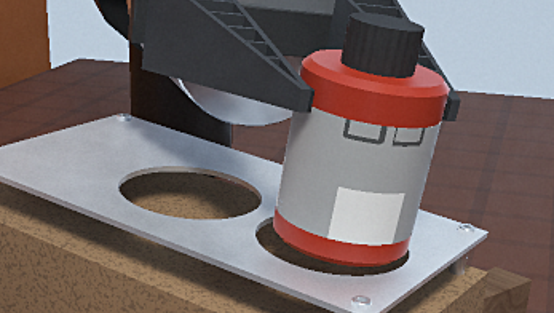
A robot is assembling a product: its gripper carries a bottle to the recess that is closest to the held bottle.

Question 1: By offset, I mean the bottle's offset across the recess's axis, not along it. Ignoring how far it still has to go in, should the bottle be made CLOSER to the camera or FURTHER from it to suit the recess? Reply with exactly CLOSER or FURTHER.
FURTHER

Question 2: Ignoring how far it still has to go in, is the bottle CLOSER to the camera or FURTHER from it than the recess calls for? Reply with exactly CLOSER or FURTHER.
CLOSER

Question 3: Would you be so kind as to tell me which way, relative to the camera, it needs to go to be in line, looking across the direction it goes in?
Away from the camera

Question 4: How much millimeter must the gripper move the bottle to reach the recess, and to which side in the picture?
2 mm to the left

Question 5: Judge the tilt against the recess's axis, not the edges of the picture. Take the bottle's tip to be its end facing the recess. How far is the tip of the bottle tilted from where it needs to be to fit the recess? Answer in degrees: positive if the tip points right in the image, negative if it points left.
-2.3°
